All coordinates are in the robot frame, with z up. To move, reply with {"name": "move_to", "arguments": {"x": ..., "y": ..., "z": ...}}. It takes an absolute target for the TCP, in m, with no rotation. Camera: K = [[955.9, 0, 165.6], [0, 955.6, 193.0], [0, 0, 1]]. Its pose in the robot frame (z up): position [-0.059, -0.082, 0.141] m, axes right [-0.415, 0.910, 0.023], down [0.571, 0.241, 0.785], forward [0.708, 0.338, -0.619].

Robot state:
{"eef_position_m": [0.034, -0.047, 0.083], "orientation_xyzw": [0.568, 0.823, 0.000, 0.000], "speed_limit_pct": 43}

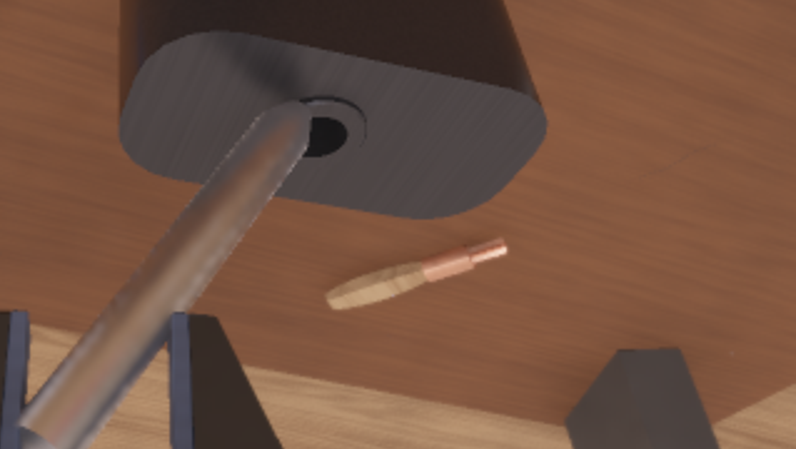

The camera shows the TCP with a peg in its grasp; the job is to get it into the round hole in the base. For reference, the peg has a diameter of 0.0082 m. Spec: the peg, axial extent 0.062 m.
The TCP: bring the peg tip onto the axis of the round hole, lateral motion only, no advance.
{"name": "move_to", "arguments": {"x": 0.039, "y": -0.041, "z": 0.083}}
